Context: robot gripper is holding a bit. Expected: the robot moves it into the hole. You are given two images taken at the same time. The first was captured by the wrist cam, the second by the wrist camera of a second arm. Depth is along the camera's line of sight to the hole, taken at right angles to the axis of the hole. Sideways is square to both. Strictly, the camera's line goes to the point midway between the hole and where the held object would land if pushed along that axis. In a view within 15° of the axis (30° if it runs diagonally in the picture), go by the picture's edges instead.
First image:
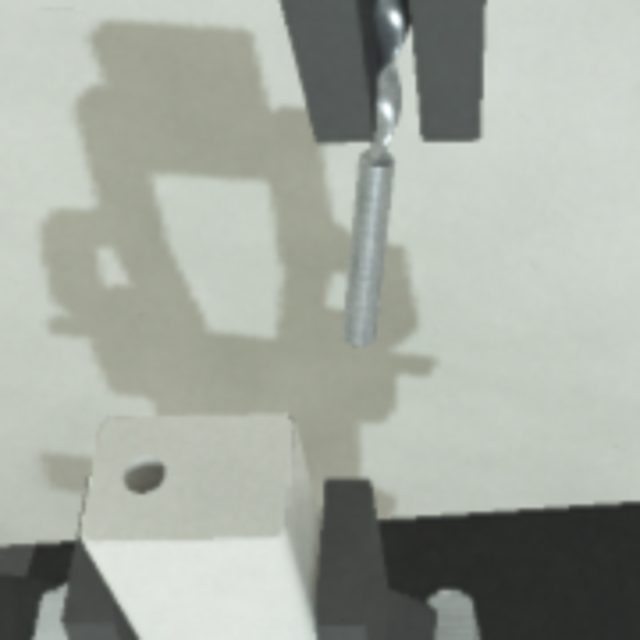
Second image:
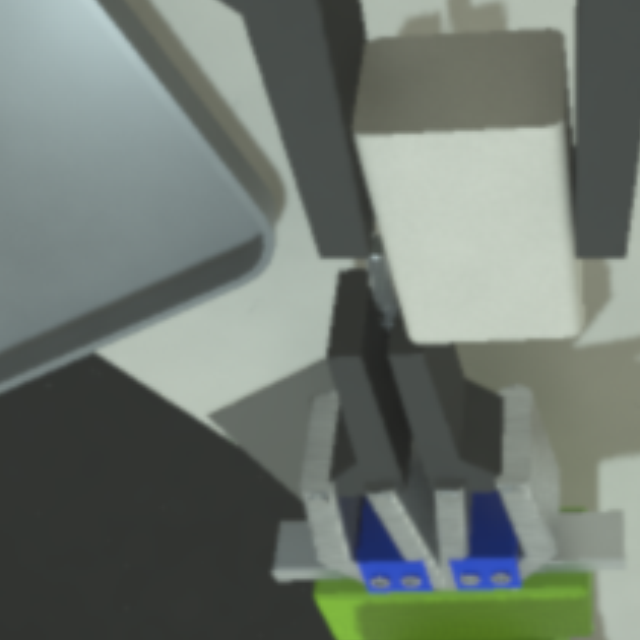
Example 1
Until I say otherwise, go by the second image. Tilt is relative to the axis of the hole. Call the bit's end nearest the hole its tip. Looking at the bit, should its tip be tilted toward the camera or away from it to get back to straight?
away
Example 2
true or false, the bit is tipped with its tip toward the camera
true
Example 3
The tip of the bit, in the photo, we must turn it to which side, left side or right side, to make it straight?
left
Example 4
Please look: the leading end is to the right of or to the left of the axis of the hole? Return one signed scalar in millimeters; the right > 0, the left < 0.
-24
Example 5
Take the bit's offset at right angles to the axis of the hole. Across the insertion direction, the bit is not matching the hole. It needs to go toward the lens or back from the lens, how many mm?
Toward the lens, 23 mm.
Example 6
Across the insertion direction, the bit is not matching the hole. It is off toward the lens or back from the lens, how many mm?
Back from the lens, 23 mm.
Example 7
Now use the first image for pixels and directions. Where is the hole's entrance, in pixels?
(144, 475)
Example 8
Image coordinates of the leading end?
(358, 339)
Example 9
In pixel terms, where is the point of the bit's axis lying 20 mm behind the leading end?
(371, 211)
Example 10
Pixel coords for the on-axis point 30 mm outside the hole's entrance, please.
(87, 351)
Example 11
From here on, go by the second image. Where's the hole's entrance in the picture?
(535, 290)
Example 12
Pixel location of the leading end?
(376, 245)
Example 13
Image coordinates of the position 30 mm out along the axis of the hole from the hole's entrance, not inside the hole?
(550, 399)
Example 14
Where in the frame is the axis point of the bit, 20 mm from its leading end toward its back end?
(383, 281)
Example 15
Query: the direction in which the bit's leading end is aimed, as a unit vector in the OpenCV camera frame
[0.09, -0.22, -0.97]
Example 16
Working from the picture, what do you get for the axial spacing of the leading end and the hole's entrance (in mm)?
6
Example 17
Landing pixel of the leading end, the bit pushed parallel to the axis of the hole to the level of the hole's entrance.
(369, 219)
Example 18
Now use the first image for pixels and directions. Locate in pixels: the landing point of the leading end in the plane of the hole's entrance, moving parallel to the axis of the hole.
(362, 364)
